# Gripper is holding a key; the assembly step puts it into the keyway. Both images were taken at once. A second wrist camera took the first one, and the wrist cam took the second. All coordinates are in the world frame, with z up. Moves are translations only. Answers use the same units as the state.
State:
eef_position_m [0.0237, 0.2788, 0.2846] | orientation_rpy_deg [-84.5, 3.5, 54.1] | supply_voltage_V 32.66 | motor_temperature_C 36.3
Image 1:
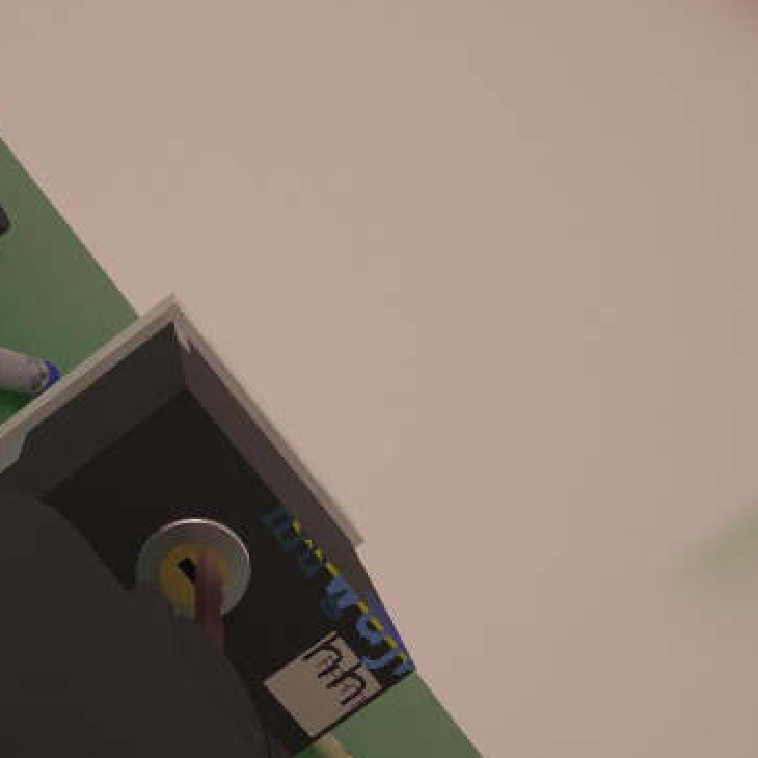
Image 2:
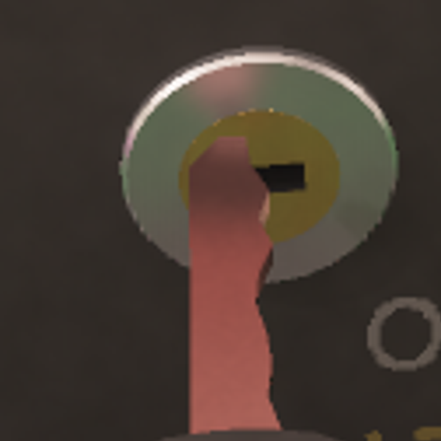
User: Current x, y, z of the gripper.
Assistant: [0.0237, 0.2788, 0.2846]
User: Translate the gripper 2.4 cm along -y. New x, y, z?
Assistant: [0.0237, 0.2548, 0.2846]
